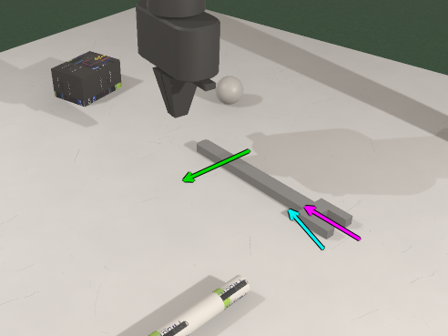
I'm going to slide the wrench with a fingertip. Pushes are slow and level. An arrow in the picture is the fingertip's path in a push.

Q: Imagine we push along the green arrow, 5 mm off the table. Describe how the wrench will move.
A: It slides, and turns counterclockwise by about 35° (seen from above).

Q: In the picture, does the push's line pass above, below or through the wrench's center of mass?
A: Above it
